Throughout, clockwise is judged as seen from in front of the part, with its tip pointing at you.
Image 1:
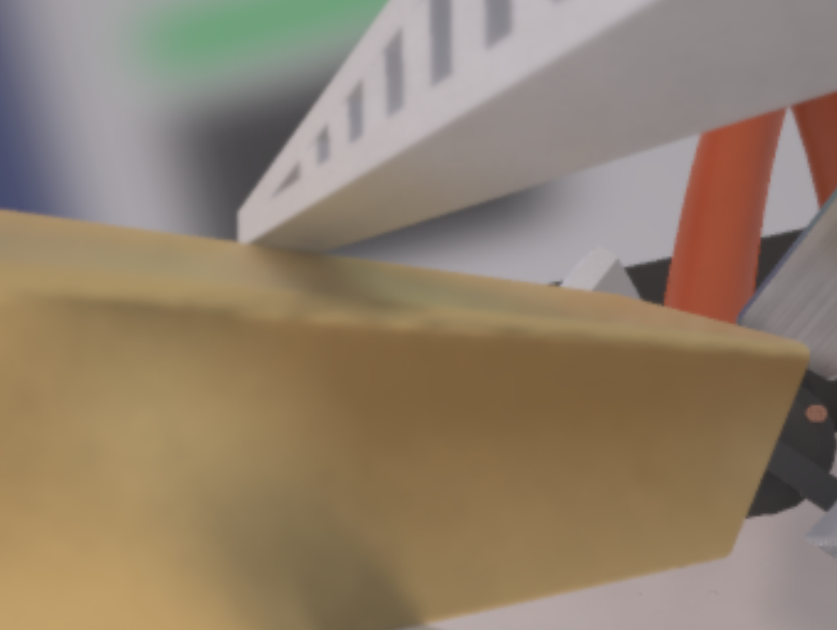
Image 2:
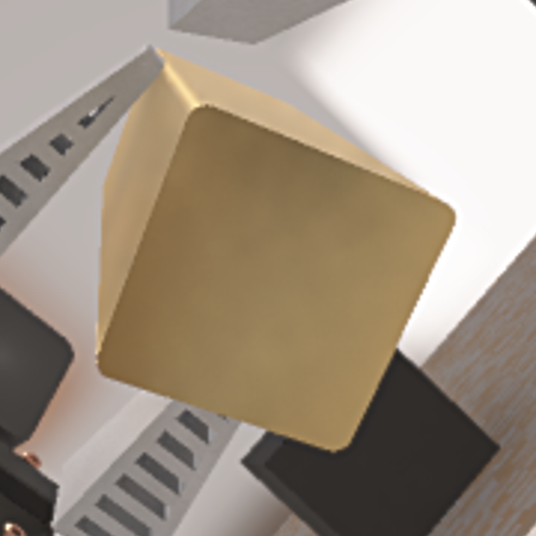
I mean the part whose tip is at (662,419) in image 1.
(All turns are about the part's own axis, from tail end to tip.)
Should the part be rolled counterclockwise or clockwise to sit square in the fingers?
Clockwise
